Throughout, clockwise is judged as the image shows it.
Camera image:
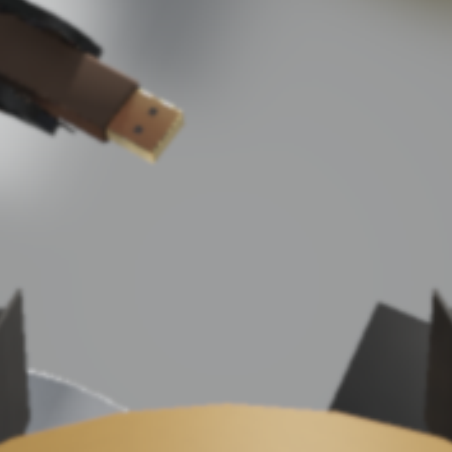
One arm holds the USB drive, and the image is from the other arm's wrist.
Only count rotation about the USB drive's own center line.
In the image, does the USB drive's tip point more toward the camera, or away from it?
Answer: Toward
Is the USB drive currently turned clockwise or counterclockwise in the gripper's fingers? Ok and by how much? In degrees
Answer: Clockwise, 18.5°
